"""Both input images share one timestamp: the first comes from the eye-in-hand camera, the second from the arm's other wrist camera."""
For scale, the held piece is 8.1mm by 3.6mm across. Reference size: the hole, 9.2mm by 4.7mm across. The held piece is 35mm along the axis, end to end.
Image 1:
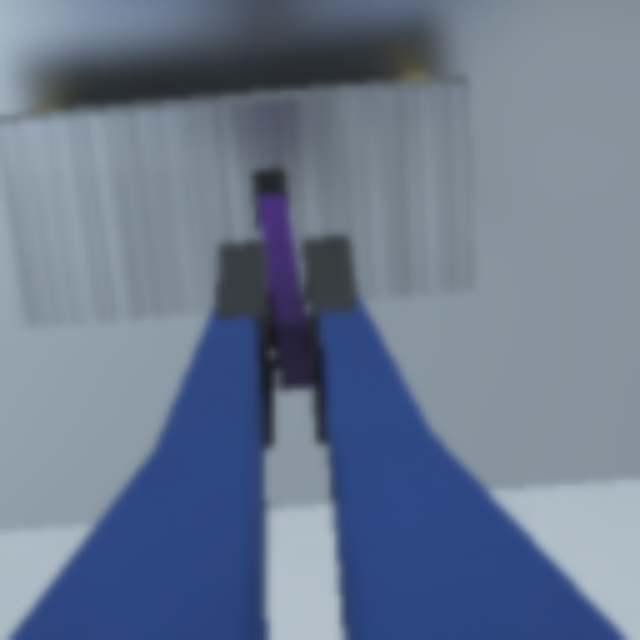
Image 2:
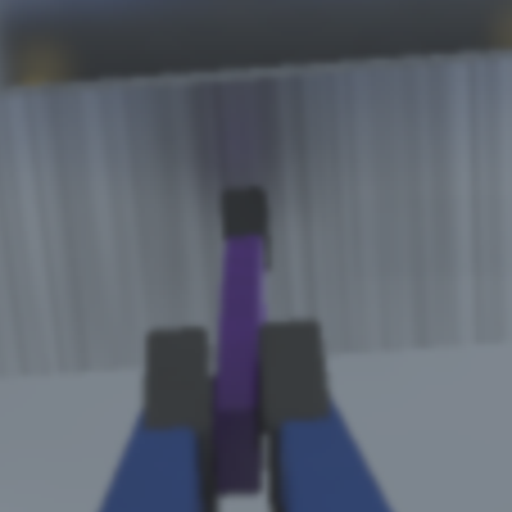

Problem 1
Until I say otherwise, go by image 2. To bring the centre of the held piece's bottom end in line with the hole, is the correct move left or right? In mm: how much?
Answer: 0.1 mm right
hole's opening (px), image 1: (271, 201)
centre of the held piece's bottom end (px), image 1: (274, 224)
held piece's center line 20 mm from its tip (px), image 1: (284, 296)
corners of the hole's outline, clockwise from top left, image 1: (249, 170), (286, 167), (292, 232), (256, 235)
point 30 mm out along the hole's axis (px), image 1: (278, 307)
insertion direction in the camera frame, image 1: [-0.03, -0.46, 0.89]
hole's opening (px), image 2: (245, 232)
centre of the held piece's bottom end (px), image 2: (245, 276)
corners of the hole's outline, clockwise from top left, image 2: (217, 189), (266, 185), (273, 274), (225, 277)
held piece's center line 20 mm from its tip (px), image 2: (240, 371)
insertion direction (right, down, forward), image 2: [0.00, -0.46, 0.89]
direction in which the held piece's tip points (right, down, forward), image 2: [0.03, -0.47, 0.88]
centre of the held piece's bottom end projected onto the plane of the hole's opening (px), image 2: (244, 239)
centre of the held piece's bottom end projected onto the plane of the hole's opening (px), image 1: (272, 196)
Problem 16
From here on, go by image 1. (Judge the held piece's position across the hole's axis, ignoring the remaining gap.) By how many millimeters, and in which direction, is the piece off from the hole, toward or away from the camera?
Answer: 0.8 mm toward the camera
